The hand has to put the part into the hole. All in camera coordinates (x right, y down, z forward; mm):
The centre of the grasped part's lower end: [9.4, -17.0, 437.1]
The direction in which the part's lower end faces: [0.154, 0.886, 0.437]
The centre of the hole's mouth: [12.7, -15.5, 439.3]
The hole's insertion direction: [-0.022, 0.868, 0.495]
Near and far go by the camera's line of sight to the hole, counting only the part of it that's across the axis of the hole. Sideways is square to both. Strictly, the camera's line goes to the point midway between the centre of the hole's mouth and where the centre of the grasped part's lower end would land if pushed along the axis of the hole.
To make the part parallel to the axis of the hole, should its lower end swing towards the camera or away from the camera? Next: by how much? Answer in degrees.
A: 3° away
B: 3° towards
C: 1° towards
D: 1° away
A
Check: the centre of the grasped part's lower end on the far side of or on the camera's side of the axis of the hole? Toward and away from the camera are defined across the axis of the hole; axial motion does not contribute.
camera's side
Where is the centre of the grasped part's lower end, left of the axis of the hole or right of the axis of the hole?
left
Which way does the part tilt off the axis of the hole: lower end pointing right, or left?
right
